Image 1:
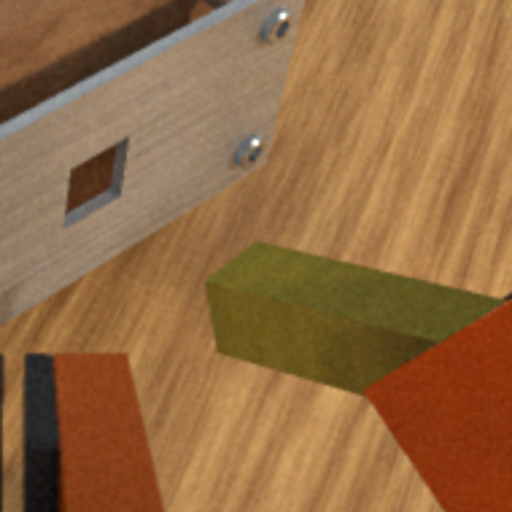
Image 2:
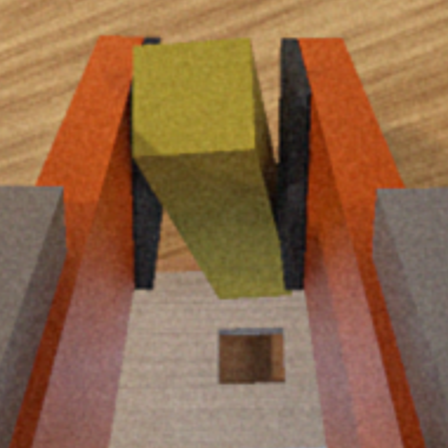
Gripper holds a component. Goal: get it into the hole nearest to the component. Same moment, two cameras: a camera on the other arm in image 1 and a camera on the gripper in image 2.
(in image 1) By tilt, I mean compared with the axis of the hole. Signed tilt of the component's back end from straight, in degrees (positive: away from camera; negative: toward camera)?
-15°
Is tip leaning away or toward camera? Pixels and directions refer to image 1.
away
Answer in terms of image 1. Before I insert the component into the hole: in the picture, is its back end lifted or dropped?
Lifted
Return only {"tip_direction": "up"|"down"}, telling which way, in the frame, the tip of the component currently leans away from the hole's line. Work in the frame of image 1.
{"tip_direction": "down"}
